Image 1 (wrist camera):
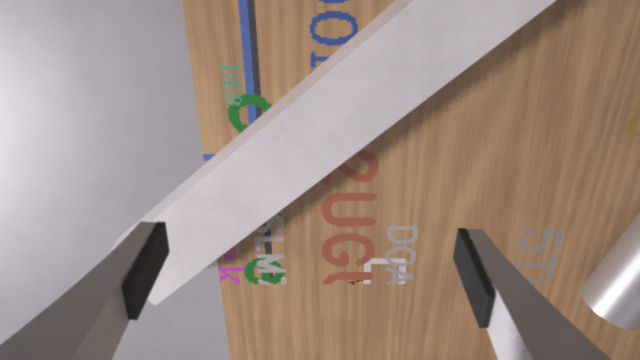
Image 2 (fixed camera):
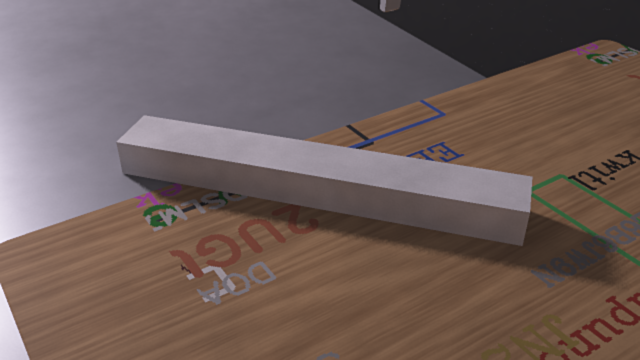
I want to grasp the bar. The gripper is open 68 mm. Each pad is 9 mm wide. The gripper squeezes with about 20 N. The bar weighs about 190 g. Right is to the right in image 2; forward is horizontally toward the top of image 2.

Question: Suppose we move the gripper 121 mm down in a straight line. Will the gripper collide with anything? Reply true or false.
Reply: true
